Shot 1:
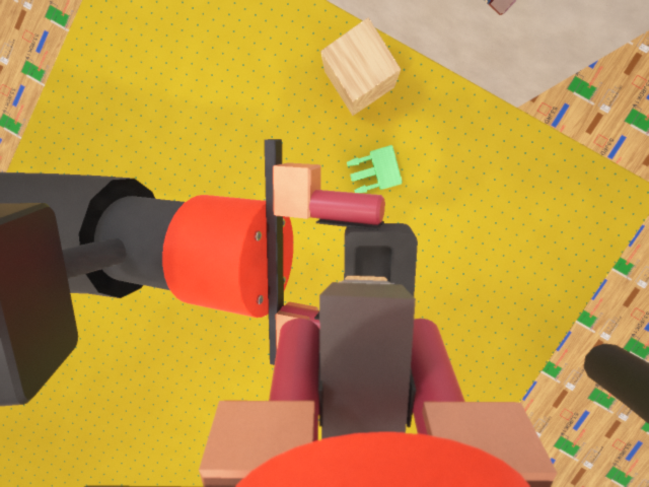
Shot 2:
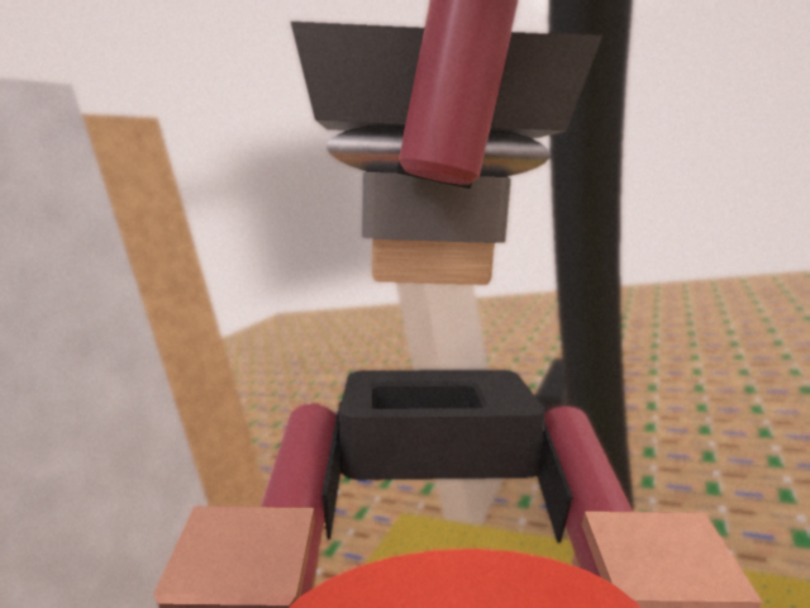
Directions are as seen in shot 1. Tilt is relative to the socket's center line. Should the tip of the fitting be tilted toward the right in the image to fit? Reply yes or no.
no
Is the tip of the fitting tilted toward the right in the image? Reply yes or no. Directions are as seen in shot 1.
yes
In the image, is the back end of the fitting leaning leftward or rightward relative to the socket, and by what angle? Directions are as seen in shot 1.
Leftward, 3°
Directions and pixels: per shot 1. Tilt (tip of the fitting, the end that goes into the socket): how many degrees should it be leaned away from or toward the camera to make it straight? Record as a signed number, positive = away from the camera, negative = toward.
2°
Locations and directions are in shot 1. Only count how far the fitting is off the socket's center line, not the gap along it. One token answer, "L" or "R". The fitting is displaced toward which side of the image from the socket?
L
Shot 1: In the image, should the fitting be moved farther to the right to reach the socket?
Yes
